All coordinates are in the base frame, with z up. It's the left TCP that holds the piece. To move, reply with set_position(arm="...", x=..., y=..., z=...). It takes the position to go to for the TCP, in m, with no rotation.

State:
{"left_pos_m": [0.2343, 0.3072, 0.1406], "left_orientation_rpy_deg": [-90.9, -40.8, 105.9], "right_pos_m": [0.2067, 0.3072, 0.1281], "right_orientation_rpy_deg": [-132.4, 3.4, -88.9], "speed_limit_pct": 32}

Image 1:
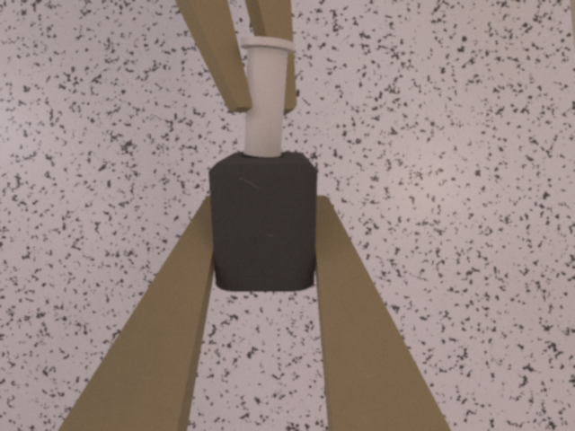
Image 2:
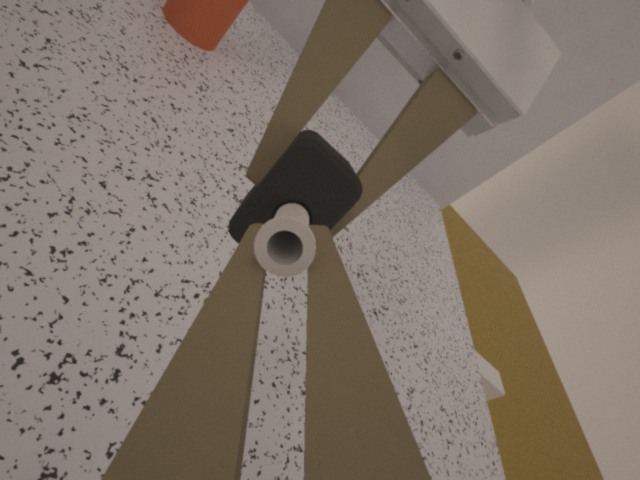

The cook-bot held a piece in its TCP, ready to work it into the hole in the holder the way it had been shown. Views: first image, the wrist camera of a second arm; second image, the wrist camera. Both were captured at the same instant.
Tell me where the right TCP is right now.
[0.2067, 0.3072, 0.1281]
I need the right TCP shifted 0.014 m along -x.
set_position(arm="right", x=0.1927, y=0.3072, z=0.1281)
